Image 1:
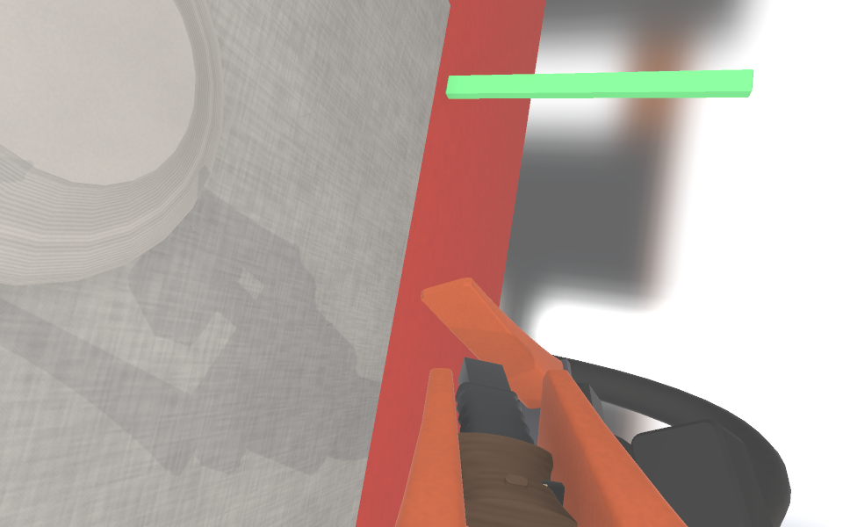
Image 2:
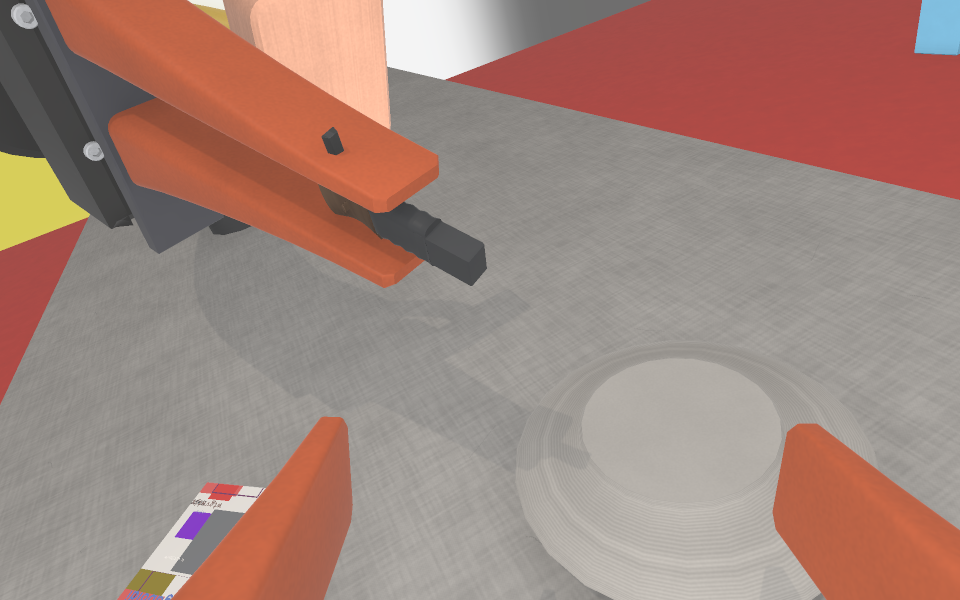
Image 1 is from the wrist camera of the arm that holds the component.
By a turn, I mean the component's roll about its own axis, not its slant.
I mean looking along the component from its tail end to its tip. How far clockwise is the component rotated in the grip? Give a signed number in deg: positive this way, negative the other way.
13

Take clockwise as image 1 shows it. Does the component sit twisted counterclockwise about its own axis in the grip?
No
